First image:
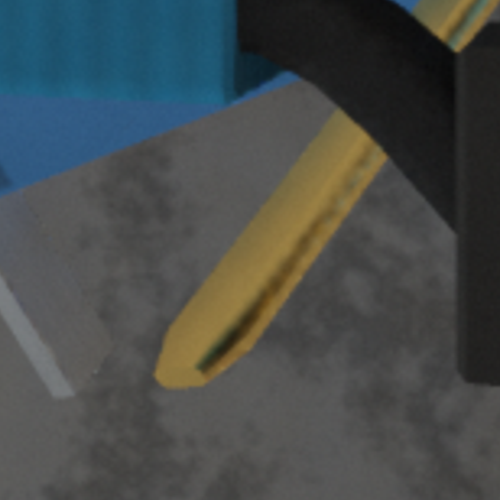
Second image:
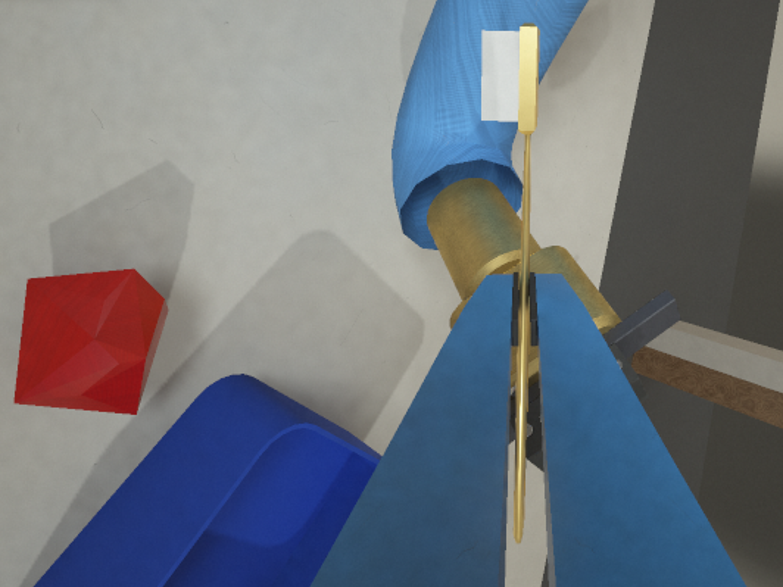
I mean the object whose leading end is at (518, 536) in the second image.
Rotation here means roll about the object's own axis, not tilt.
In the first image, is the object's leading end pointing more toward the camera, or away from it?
Toward
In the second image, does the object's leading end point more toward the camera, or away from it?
Away
